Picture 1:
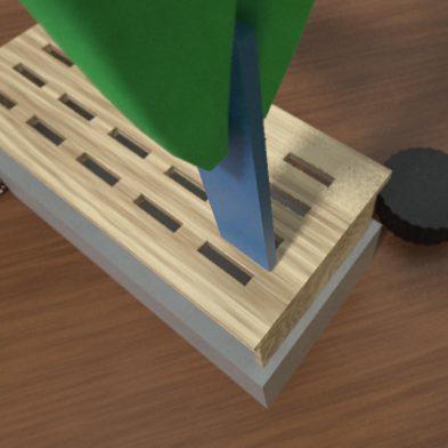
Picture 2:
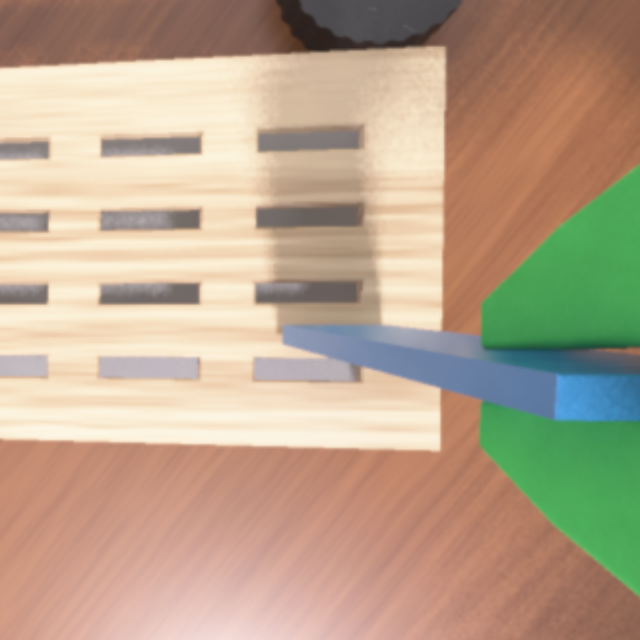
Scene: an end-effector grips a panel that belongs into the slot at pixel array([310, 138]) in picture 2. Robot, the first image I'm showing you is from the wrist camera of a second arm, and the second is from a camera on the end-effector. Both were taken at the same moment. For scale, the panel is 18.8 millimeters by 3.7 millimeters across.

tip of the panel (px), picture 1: (248, 249)
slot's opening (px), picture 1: (308, 168)
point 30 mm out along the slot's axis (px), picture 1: (311, 109)
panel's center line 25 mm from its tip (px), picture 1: (240, 216)
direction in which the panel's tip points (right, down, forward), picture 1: [0.02, 0.48, 0.88]
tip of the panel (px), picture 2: (334, 334)
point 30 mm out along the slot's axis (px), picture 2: (347, 89)
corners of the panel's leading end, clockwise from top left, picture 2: (282, 324), (387, 324), (387, 344), (282, 344)
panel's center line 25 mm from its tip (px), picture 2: (380, 343)
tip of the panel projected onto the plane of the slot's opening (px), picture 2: (330, 335)
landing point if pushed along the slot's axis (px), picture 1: (249, 254)
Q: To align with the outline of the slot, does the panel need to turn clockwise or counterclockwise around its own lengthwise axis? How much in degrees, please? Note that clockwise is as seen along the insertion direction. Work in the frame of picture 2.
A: 0 degrees
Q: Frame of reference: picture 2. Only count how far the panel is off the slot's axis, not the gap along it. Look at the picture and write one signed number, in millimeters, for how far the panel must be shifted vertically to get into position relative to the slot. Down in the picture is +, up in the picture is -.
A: -37.6 mm
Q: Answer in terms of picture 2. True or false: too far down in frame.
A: True
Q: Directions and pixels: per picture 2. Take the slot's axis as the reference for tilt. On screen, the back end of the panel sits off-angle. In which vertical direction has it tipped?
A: Down
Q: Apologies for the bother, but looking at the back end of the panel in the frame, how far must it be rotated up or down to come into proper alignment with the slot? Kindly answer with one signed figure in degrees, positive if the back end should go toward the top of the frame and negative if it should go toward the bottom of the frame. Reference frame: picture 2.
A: +5°
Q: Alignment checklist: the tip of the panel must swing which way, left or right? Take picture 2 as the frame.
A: right
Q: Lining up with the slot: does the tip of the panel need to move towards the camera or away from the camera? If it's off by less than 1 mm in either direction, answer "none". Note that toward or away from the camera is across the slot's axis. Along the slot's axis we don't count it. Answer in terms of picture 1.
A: away
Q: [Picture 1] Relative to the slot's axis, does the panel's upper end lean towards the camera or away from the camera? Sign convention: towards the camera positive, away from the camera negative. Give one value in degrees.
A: 6
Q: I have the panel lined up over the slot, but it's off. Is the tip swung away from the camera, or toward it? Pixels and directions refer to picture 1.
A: Away from the camera.
